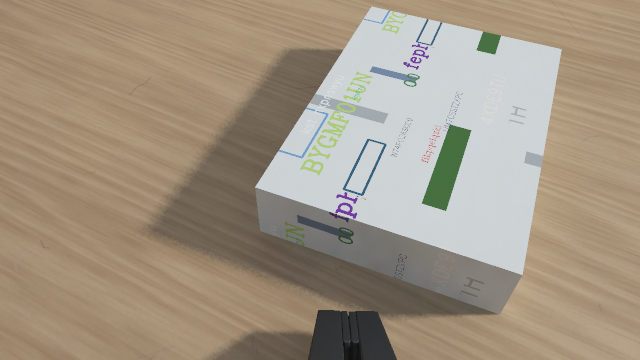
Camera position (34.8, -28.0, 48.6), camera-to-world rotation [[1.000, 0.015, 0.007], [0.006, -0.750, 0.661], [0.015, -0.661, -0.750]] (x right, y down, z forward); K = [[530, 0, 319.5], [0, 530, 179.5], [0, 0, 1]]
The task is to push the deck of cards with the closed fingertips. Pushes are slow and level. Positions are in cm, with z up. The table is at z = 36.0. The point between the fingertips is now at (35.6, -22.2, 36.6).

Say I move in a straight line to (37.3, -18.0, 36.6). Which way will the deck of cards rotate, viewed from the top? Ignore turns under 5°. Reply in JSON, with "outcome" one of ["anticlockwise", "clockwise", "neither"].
{"outcome": "neither"}
